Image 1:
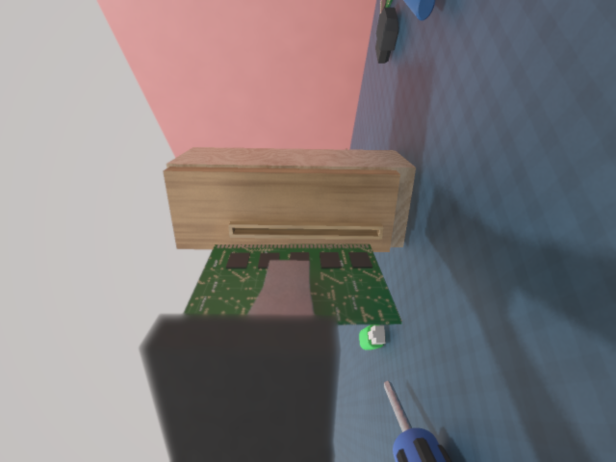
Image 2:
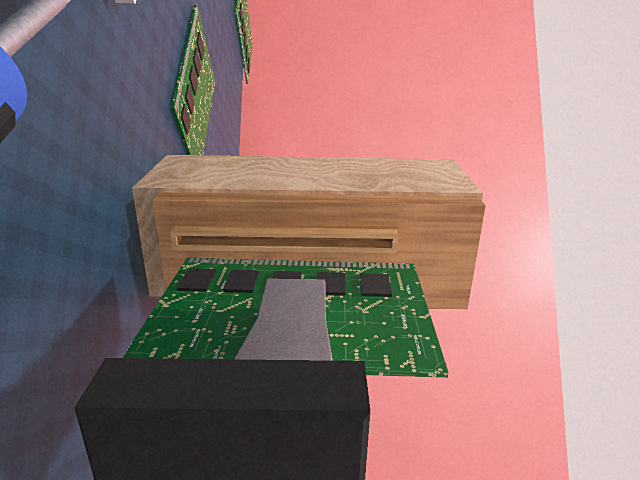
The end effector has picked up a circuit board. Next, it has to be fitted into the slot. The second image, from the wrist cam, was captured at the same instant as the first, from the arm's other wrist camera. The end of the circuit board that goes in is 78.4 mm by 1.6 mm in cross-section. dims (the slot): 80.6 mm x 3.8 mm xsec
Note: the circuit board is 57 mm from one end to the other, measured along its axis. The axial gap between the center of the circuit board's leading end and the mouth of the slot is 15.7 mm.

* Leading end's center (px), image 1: (293, 245)
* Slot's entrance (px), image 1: (305, 232)
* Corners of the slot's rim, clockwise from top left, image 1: (232, 228), (379, 230), (378, 236), (232, 234)
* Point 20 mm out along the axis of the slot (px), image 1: (305, 249)
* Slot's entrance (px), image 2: (284, 242)
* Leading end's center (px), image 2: (300, 262)
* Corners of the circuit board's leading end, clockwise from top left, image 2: (192, 257), (408, 263), (408, 267), (192, 261)
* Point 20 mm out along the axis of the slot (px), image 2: (280, 268)
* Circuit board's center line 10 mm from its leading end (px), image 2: (297, 276)
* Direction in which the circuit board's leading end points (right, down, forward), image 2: [0.03, -0.40, 0.92]
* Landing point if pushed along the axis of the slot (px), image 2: (301, 242)
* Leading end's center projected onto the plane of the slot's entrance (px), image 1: (294, 232)
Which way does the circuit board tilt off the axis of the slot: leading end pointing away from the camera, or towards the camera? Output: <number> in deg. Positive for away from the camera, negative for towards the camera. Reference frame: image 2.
1
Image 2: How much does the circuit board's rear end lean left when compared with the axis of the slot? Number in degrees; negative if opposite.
2
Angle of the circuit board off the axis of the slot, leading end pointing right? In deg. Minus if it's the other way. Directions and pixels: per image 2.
2
